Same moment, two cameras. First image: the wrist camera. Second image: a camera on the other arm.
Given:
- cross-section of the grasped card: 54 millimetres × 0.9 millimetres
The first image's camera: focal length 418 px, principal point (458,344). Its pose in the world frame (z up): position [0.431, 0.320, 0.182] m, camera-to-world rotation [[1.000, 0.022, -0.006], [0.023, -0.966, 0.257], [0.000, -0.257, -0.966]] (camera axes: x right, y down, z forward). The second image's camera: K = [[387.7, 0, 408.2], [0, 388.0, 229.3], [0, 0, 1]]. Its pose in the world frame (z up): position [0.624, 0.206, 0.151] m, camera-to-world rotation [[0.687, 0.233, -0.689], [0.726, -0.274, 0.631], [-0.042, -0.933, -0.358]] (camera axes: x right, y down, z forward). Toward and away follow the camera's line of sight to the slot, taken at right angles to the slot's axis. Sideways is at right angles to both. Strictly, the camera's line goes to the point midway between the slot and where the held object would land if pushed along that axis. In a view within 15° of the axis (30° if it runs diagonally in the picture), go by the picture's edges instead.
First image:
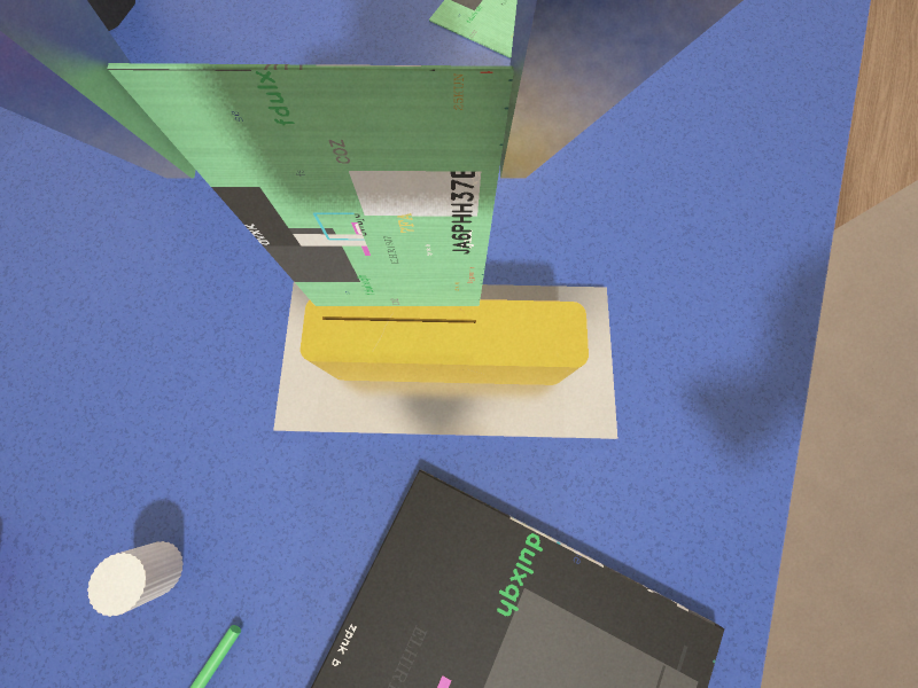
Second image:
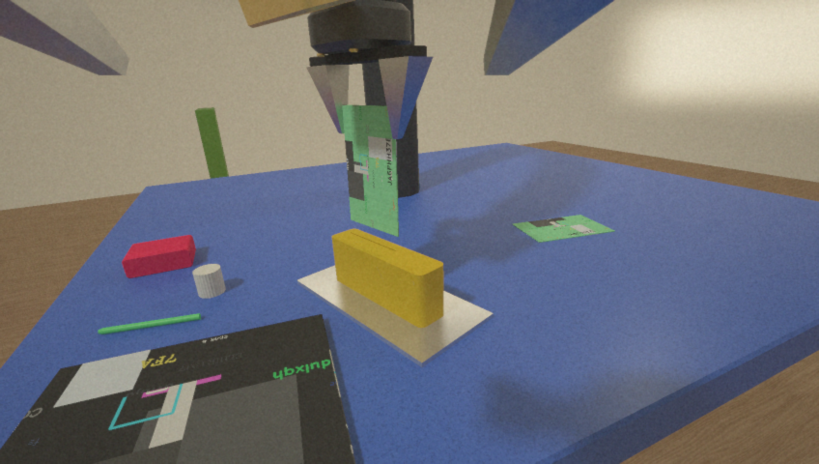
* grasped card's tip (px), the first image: (397,305)
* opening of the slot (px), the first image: (399,319)
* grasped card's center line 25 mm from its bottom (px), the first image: (385,271)
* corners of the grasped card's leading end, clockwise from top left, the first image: (319,303), (474,304), (474,306), (319,306)
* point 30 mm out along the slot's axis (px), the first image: (384,286)
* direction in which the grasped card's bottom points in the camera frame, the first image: [-0.01, 0.28, 0.96]
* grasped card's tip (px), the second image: (373,227)
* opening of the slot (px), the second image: (372,241)
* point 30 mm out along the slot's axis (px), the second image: (368,202)
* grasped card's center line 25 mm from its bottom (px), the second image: (371,195)
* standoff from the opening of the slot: 10 mm
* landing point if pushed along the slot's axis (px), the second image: (374,240)
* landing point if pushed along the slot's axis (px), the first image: (401,315)
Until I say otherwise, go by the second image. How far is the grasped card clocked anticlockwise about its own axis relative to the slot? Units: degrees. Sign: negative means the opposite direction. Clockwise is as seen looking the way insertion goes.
+1
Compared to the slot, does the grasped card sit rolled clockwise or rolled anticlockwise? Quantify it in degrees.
anticlockwise, 1°
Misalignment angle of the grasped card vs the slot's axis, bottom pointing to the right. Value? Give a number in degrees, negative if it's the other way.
-1
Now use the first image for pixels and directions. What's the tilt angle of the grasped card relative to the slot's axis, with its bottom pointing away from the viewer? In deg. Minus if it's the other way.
-1
